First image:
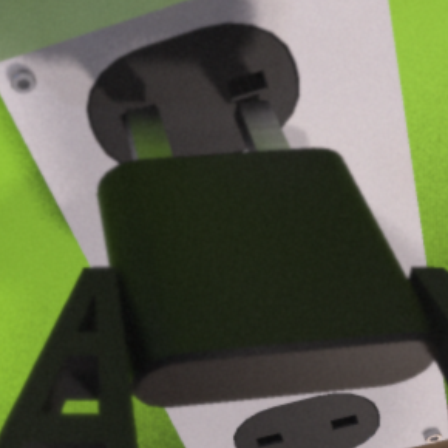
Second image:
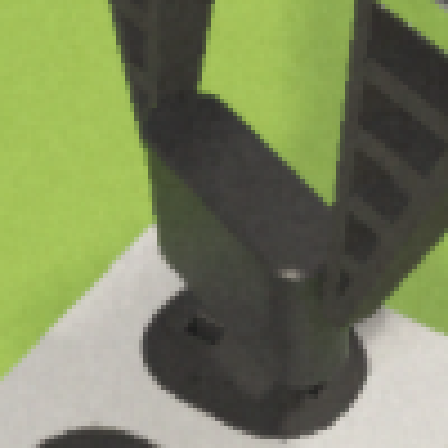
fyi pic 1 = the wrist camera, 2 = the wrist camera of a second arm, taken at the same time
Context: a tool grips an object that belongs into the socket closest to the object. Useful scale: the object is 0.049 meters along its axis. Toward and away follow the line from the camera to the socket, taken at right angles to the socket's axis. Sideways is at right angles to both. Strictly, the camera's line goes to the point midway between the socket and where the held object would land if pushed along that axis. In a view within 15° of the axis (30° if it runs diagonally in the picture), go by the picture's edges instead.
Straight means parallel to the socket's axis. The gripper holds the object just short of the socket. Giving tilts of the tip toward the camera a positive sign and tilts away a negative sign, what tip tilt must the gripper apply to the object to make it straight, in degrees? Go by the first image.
-8°

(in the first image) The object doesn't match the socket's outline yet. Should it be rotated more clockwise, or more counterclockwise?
It should be rotated more counterclockwise.

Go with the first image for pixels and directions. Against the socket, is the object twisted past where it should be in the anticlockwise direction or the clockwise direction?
clockwise

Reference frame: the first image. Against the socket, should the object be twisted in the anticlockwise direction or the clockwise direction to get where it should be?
anticlockwise
